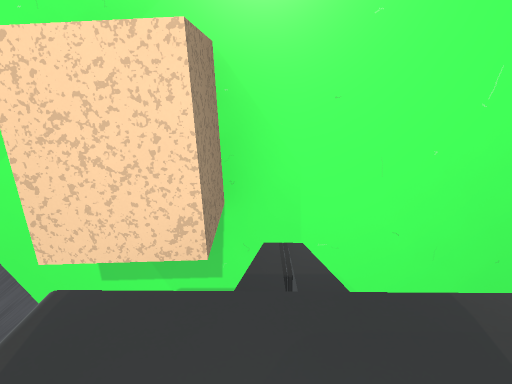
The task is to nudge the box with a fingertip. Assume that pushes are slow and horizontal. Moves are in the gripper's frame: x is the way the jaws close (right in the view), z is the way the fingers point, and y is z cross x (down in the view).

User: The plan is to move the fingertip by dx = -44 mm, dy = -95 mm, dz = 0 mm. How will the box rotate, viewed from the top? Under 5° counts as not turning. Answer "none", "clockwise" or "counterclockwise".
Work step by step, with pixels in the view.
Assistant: The push goes from (282, 249) to (165, 8).
In the view, it goes mostly up.
The center of mass is at (134, 140).
The push's line passes right of the center of mass.
Pushing up, right of the center of mass, turns it counterclockwise.
Answer: counterclockwise
